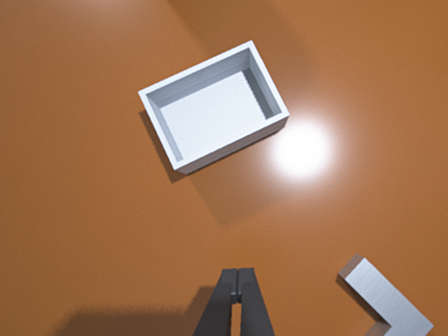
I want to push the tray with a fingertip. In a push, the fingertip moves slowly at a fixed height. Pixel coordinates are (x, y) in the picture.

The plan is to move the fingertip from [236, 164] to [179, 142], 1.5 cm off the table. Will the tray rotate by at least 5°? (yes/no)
yes
